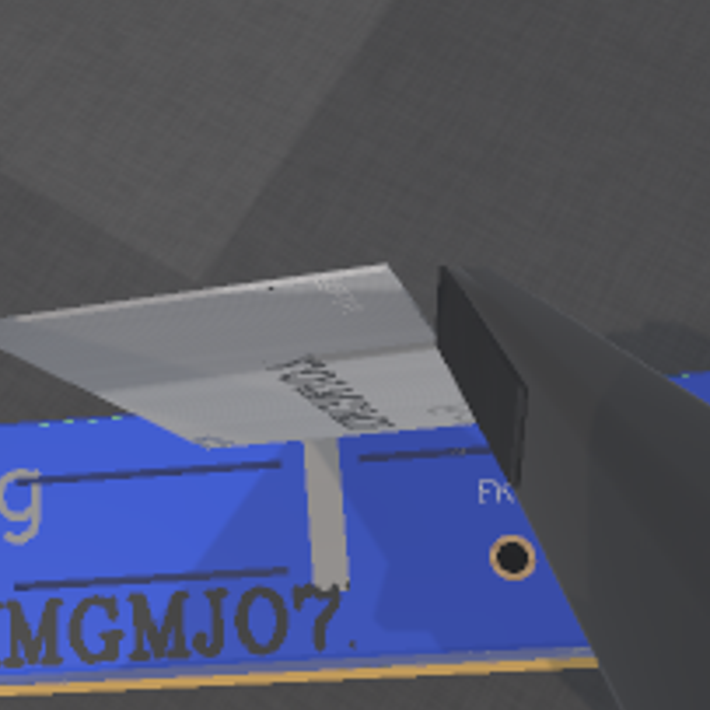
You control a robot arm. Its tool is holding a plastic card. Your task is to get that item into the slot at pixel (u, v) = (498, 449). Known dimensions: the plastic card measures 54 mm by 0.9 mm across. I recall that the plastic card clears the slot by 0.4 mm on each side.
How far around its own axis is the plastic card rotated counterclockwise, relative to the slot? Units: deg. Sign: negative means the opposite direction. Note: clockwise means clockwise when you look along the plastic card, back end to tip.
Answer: -2
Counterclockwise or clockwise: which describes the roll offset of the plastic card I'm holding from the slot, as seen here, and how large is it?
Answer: Clockwise, 2°.
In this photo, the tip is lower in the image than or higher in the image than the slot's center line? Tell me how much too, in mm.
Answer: 1.6 mm lower
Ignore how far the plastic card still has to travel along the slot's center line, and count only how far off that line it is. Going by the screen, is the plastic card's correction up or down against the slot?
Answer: The correction is up on the screen.
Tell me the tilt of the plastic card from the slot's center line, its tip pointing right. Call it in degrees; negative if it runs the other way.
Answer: 14
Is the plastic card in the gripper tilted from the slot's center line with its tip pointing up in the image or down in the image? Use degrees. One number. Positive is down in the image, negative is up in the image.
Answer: -2
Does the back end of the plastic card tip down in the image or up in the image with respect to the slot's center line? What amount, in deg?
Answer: 2° down
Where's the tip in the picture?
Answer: (347, 433)
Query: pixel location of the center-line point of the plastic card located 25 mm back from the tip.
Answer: (307, 405)
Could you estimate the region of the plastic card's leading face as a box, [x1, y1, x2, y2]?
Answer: [213, 417, 491, 448]
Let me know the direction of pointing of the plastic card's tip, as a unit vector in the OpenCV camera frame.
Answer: [0.37, 0.27, 0.89]
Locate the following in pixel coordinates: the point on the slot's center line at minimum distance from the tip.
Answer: (512, 419)
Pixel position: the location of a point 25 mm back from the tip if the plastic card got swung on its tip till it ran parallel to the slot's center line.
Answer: (344, 397)
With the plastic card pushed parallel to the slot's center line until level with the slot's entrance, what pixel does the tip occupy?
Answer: (348, 461)
